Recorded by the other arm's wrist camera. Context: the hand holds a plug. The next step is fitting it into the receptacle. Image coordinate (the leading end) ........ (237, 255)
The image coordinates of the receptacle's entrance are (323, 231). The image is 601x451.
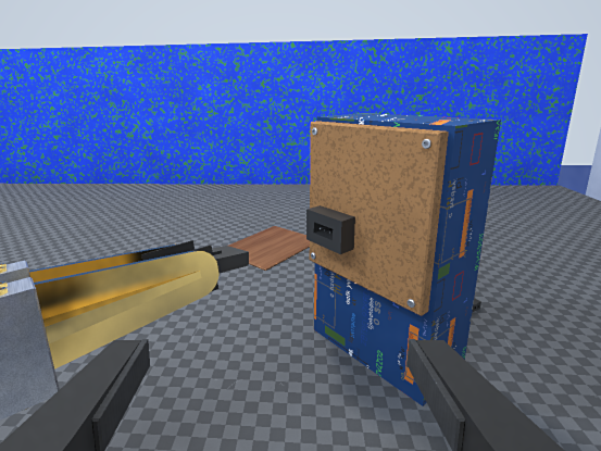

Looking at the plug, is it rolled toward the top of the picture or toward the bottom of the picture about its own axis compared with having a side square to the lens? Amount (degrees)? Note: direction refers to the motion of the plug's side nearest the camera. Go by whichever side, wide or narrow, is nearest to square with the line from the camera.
down, 20.4°
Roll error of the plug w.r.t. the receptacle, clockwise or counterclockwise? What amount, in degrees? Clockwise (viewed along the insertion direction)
counterclockwise, 5.0°
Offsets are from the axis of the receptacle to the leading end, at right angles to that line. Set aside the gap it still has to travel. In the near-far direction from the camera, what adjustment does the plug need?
Move it farther from the camera.
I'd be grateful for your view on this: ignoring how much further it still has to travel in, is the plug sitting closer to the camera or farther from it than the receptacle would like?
closer
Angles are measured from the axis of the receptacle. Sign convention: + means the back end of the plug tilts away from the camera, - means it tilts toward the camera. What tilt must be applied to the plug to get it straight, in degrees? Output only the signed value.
+14.9
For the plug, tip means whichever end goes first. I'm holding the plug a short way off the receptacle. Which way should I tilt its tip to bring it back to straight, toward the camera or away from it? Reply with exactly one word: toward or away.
toward
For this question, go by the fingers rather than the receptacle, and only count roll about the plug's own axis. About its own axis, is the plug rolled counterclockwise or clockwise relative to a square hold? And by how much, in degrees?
clockwise, 5.8°
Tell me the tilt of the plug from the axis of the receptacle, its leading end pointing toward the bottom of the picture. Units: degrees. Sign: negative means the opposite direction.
3.8
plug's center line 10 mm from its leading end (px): (222, 258)
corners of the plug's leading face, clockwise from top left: (227, 245), (249, 251), (248, 265), (226, 258)
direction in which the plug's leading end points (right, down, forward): [0.64, -0.05, 0.76]
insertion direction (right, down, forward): [0.79, -0.18, 0.59]
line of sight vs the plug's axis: 47.7°
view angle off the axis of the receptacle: 48.9°
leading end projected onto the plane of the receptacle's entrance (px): (331, 225)
